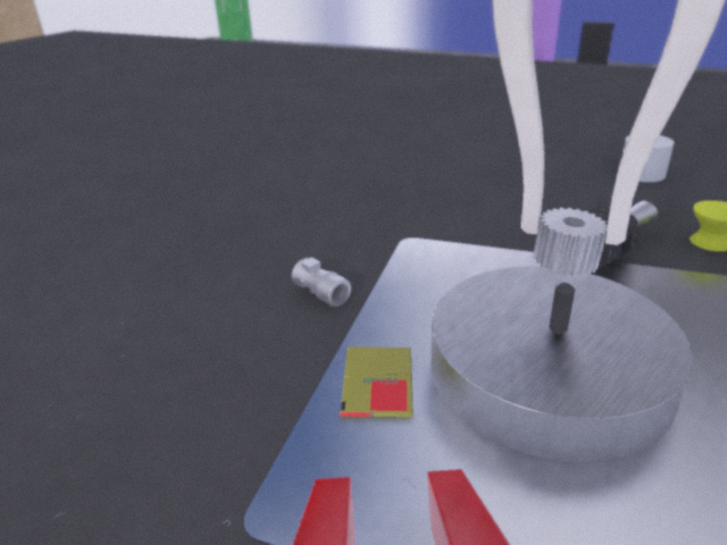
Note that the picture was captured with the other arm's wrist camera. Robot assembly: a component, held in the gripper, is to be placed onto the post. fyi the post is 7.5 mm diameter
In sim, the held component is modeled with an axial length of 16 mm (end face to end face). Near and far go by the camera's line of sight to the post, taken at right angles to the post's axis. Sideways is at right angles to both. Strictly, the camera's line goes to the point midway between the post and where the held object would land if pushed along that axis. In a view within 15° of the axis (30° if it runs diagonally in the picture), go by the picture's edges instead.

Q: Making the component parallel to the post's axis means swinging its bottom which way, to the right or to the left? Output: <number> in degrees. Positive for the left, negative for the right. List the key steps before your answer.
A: Bottom at (564, 260)
10 mm back along its center line: (570, 237)
If it were straight, that would be at (568, 236)
The difference has a component of 1.7 px to the right
At about 2.85 px/mm, that's 1.7 / 2.85 = 0.6 mm
Its top leans asin(0.6 / 10) = 3° that way, so its bottom points to the left
So: -3
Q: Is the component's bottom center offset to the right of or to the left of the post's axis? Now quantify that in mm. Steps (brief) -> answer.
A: Bottom at (564, 260), post at (565, 285)
Gap along the axis ≈ 10.4 mm
Pushed straight on, it lands at (561, 283)
Its miss has a component of 5.0 px to the left
Scale that way ≈ 2.73 px/mm
Offset = 5.0 / 2.73 = 1.8 mm
So: left, 1.8 mm
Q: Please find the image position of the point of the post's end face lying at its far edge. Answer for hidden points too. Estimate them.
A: (566, 282)
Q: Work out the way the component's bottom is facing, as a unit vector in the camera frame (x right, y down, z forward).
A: [-0.02, 0.85, 0.53]
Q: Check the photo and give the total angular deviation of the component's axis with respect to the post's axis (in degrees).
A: 3°
